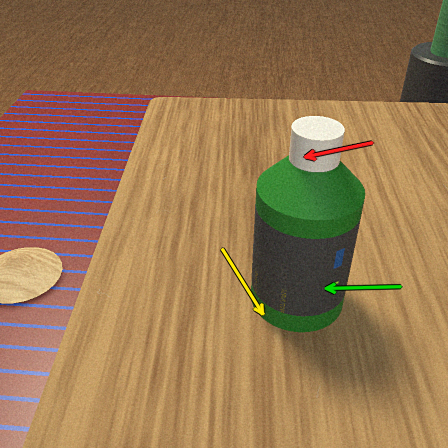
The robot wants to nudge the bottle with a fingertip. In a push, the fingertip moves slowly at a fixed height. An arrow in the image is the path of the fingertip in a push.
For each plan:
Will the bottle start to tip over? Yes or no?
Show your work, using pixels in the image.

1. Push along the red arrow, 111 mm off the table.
Center of mass: (304, 237)
Path: (371, 142) to (306, 156)
The push is 111 mm up, and the edge of the base is 31 mm past the center of mass.
Tipping takes table friction over about 0.3, and most tables have more.
Answer: Yes
